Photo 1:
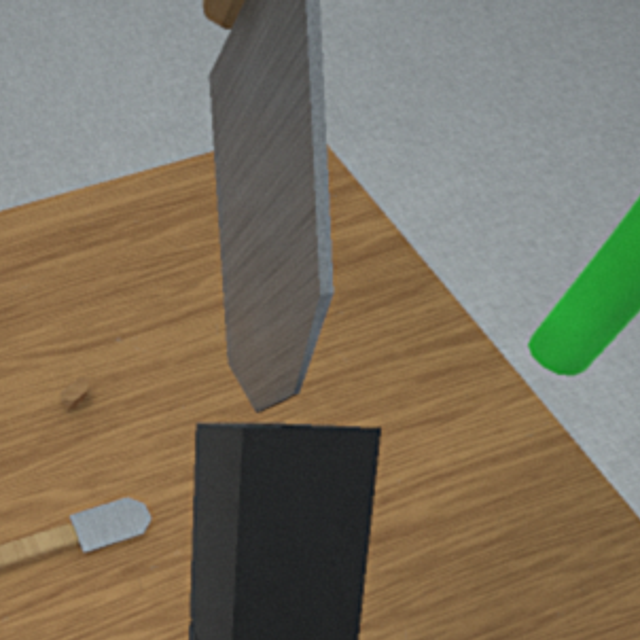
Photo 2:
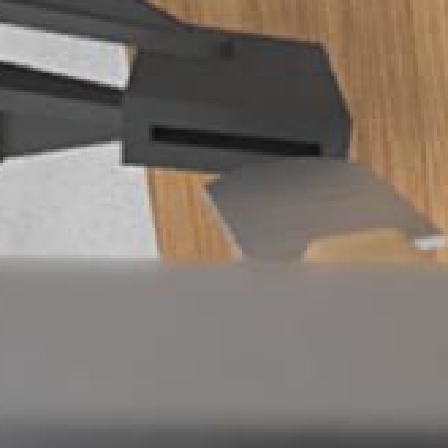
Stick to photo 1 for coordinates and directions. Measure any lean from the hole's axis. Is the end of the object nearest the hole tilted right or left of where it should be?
right

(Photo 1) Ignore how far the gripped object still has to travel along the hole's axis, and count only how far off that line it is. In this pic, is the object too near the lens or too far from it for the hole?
Too far

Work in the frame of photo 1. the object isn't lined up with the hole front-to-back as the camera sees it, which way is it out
back, away from the camera

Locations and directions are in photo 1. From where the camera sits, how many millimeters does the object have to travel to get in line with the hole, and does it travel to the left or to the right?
1 mm, to the left

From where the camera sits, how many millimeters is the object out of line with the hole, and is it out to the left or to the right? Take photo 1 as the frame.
1 mm, to the right

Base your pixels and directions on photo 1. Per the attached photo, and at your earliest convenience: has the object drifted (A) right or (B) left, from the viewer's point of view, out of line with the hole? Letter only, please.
A

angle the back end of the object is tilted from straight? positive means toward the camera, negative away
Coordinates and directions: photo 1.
-8°

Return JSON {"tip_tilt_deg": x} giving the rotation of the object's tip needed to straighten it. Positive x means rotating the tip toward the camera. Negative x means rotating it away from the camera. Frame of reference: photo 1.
{"tip_tilt_deg": -8}
